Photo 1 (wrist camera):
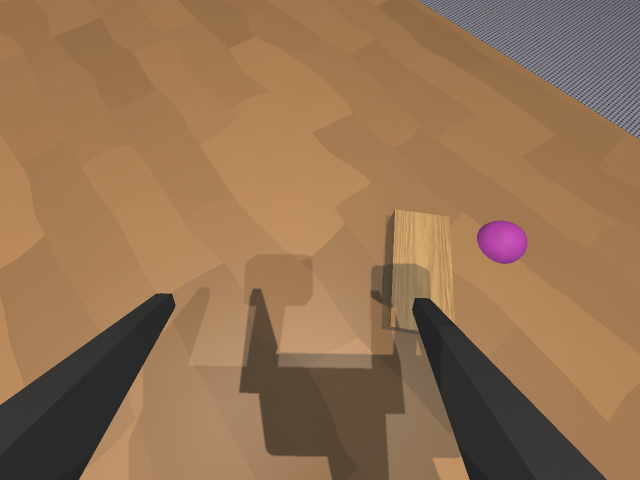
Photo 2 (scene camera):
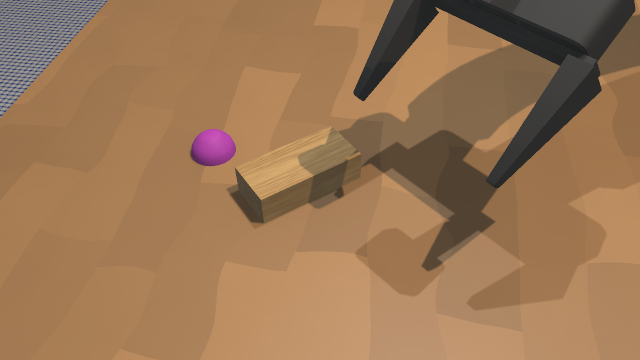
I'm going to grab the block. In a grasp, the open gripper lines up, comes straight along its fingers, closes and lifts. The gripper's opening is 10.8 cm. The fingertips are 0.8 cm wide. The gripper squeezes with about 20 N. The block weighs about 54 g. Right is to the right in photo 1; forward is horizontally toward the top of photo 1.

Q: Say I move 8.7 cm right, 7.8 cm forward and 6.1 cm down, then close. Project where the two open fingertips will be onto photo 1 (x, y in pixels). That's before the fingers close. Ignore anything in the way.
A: [345, 211] and [482, 214]

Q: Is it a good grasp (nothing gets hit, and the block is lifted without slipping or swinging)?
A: Yes
